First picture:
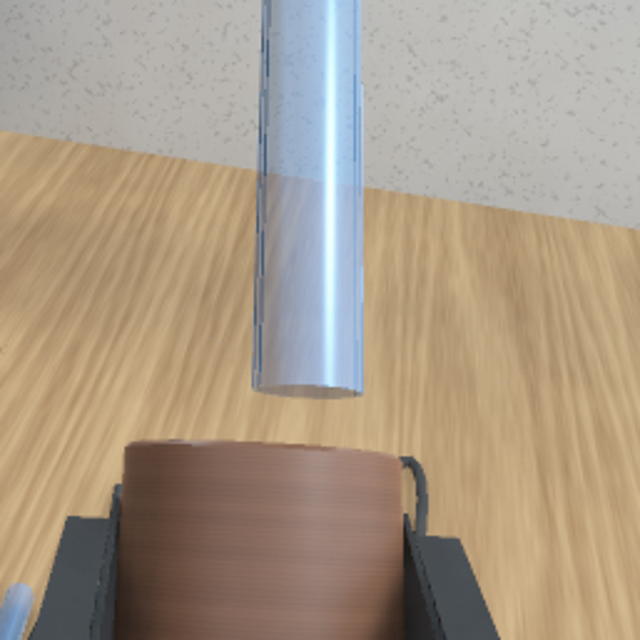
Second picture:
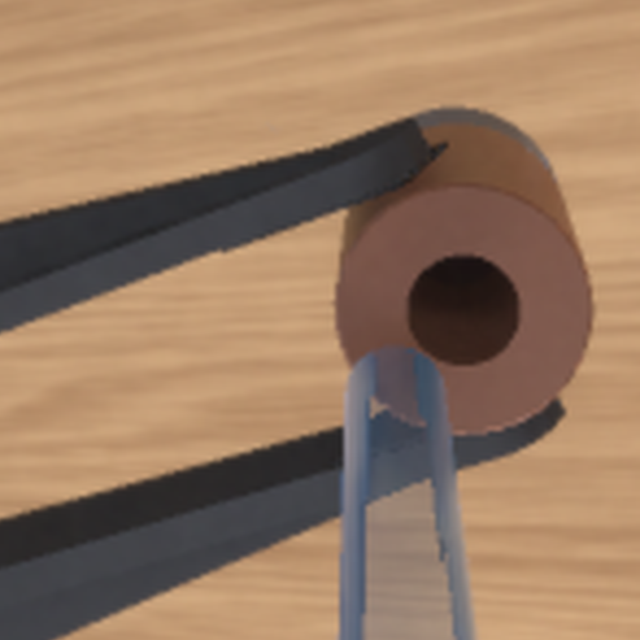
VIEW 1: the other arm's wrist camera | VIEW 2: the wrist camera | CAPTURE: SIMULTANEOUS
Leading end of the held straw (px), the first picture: (307, 391)
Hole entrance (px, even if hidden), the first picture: (261, 450)
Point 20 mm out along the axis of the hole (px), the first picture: (266, 224)
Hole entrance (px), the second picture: (463, 310)
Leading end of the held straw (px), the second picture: (395, 395)
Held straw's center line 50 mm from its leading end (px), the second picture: (406, 609)
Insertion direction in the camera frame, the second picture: [0.06, -0.13, 0.99]
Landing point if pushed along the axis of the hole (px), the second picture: (395, 381)
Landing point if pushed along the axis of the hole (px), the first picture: (306, 446)
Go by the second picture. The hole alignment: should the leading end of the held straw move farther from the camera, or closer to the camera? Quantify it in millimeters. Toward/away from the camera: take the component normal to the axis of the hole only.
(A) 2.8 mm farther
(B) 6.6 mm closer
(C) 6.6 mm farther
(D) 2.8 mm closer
B
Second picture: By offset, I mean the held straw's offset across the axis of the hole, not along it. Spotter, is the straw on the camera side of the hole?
No
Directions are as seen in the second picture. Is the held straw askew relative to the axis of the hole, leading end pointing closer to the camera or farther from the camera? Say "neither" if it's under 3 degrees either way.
neither
